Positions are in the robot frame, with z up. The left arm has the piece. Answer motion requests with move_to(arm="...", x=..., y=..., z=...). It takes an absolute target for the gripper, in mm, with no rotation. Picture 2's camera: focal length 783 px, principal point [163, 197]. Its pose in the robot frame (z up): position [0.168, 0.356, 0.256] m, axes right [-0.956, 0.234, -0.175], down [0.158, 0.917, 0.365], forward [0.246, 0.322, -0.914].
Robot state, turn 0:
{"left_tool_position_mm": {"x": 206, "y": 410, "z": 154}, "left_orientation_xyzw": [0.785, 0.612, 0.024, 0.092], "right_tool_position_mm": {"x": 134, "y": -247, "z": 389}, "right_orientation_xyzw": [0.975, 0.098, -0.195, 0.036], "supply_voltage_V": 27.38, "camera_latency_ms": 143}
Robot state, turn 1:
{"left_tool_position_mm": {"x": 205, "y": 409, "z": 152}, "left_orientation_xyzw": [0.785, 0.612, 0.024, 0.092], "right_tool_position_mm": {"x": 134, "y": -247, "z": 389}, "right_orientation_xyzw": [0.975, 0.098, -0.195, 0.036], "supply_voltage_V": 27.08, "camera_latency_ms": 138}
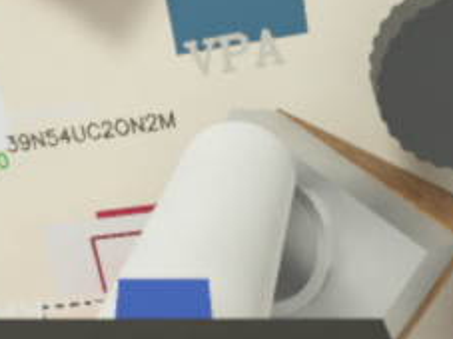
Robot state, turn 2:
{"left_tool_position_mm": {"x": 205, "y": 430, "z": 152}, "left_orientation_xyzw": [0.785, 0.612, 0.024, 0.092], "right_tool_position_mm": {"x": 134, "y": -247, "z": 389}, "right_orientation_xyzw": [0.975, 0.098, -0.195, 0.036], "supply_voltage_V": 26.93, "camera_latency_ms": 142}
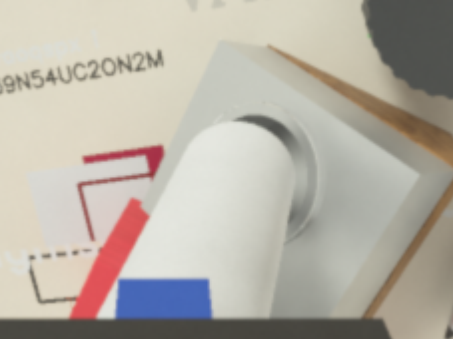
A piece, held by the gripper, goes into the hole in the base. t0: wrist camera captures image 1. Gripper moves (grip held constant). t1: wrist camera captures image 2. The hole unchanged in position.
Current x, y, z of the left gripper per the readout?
{"x": 205, "y": 430, "z": 152}

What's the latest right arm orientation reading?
[0.975, 0.098, -0.195, 0.036]

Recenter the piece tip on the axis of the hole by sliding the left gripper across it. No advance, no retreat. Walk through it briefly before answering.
Now at {"x": 205, "y": 430, "z": 152}
Move by {"x": 2, "y": 0, "z": -1}
x: 205 + 2 = 207
y: 430 + 0 = 430
z: 152 - 1 = 151
=> move_to(arm="left", x=207, y=430, z=151)

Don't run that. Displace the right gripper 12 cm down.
move_to(arm="right", x=134, y=-247, z=269)
